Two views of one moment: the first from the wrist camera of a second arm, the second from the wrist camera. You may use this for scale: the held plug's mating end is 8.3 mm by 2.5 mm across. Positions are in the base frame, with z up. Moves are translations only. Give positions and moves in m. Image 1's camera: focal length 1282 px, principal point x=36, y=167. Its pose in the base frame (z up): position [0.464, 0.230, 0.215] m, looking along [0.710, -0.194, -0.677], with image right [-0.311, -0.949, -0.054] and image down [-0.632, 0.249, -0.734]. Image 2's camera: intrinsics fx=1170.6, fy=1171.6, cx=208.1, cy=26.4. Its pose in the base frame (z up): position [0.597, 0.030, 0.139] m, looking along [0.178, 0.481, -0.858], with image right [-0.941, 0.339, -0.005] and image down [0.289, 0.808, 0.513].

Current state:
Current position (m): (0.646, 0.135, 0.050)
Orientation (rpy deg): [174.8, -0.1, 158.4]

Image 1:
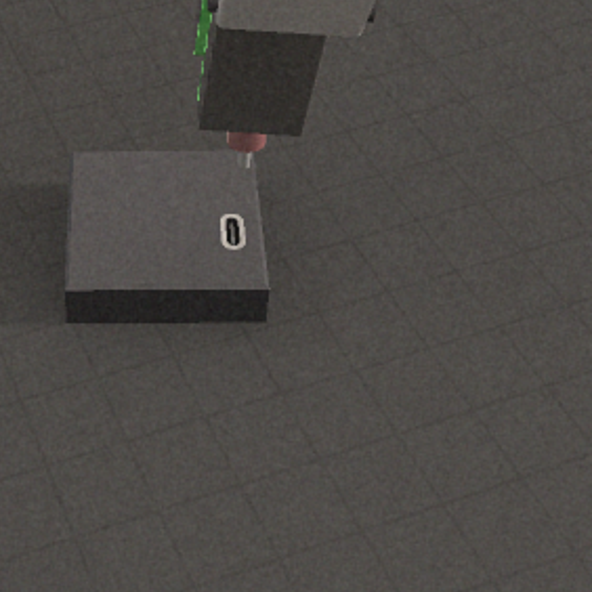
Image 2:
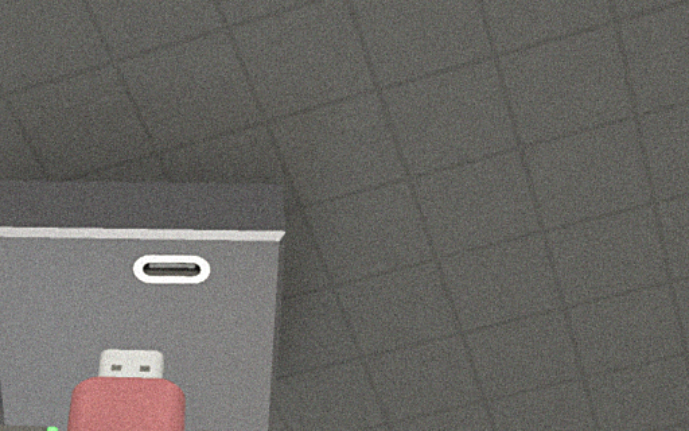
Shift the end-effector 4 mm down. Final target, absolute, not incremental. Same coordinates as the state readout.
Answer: (0.646, 0.135, 0.046)
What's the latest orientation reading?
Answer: [174.8, -0.1, 158.4]
